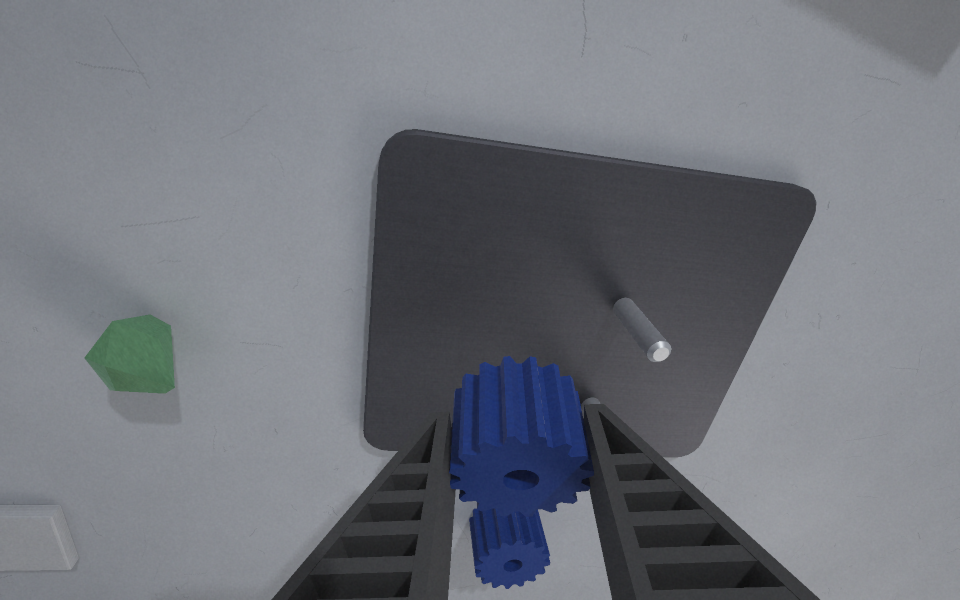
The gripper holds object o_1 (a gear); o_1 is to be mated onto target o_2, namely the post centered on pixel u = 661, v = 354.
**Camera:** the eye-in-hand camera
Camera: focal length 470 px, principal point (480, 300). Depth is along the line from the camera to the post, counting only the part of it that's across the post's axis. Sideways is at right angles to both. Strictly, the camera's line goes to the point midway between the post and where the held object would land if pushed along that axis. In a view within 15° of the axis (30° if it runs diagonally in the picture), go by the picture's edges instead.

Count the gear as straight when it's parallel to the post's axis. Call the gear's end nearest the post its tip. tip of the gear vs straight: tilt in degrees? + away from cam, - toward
-5°

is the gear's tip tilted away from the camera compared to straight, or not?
no

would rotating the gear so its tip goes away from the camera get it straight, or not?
yes

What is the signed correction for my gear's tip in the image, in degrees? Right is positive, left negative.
-11°

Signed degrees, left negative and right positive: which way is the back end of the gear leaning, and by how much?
-11°

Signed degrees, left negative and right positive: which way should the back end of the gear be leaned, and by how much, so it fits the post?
+11°

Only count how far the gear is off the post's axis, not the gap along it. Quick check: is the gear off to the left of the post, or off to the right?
It's off to the left.

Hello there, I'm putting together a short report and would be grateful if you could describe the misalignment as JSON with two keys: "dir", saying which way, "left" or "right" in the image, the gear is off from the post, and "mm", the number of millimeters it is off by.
{"dir": "left", "mm": 31.6}
